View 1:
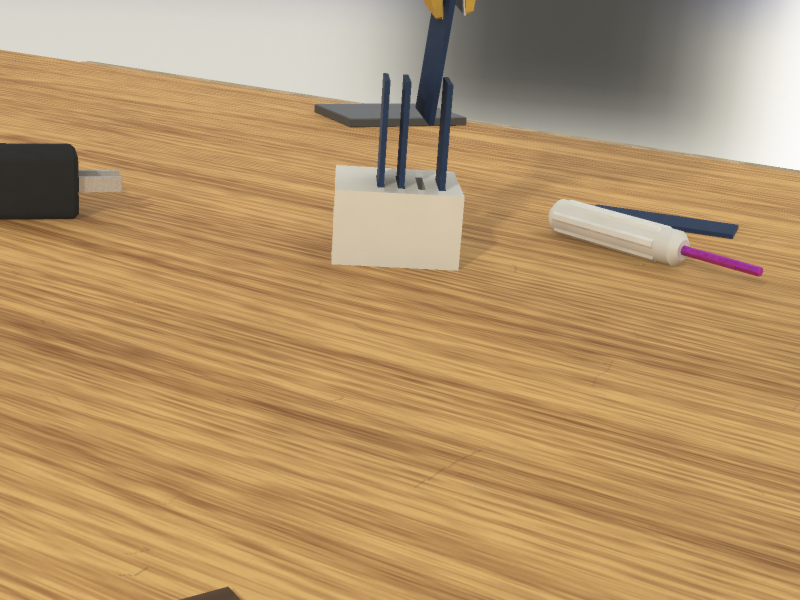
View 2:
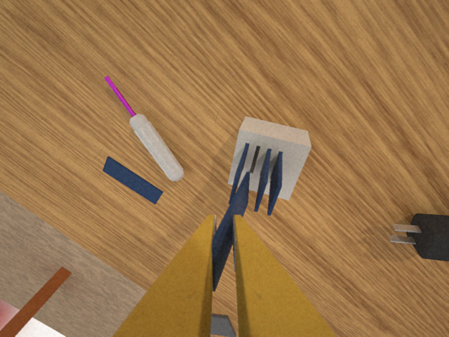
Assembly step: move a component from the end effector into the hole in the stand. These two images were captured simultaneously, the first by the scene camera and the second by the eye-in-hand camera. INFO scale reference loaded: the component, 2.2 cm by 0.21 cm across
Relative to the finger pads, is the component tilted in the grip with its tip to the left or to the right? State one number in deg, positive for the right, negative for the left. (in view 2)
17

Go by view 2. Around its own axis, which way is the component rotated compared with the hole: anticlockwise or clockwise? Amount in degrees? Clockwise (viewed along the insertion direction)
11° anticlockwise

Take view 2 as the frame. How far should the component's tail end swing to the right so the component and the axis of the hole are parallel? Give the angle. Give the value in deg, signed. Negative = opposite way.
5

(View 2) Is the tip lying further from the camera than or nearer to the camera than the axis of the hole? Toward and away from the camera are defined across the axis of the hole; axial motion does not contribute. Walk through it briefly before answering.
View 2: tip at [247, 187], hole at [254, 160]
View 1: tip at [424, 116], hole at [420, 183]
Let g be the gap along the axis, d the offset away from view 2's camera, and s the offset to the right in view 2
s ≈ -0.4 mm
In view 2 it looks 17.9 mm out along the axis: 0.48 g + 0.87 d = 17.9
In view 1 it looks 25.6 mm out along the axis: 0.98 g + 0.21 d - 0.02 s = 25.6
Solving: g = 24.6 mm, d = 7.0 mm
So: Further

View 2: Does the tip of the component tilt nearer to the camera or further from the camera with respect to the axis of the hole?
Further

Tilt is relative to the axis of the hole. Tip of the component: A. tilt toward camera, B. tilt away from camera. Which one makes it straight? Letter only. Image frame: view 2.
A

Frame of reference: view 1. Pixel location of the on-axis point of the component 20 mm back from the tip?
[433, 66]

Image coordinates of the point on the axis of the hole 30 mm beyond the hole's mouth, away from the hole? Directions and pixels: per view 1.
[425, 105]

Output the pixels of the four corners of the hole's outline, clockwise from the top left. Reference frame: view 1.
[415, 177], [422, 177], [425, 190], [418, 189]

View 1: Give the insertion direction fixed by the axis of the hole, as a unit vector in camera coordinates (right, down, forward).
[-0.07, 0.95, 0.30]

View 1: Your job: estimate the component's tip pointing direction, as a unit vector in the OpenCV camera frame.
[-0.16, 0.90, 0.41]

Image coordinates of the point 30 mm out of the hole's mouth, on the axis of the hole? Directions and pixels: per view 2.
[249, 183]

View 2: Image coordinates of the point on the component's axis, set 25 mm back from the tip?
[238, 208]

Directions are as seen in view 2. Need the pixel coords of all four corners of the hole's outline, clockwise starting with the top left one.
[256, 145], [260, 146], [253, 173], [249, 172]

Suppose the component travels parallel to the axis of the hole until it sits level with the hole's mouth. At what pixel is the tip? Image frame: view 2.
[252, 167]

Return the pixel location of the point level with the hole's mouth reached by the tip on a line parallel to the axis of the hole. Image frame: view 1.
[419, 179]

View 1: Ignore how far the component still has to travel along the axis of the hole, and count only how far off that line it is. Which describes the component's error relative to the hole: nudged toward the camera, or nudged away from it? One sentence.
It's nudged away from the camera.

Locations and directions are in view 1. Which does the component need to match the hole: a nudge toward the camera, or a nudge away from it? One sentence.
It needs a nudge toward the camera.
